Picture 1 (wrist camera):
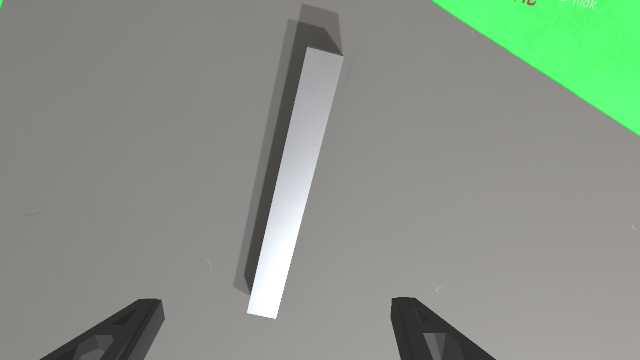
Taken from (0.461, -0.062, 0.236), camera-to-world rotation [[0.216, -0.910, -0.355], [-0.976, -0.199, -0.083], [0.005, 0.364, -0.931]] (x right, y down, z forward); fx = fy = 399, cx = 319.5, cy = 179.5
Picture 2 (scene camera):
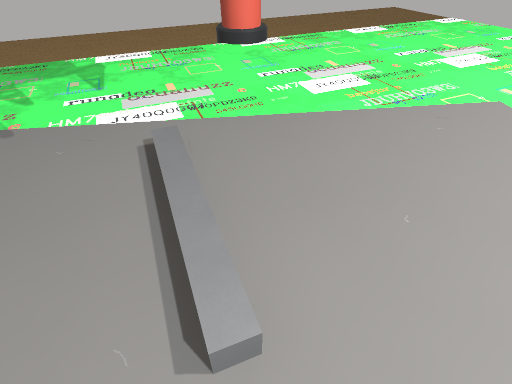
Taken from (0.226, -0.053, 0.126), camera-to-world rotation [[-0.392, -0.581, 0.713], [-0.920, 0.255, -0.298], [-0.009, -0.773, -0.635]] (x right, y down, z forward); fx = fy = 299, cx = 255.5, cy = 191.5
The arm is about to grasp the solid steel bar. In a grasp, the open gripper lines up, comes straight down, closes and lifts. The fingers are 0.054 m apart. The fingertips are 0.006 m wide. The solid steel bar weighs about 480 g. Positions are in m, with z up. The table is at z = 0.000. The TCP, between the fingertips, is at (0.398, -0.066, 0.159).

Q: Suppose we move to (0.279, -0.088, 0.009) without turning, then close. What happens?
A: A finger hits the solid steel bar on the way in.

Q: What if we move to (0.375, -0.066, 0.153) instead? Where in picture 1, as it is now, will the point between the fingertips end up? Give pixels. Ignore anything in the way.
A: (263, 359)

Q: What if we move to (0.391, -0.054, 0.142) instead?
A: (236, 278)

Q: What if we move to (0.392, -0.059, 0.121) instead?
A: (262, 240)

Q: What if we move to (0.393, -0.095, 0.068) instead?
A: (354, 196)

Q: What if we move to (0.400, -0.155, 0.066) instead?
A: (482, 206)
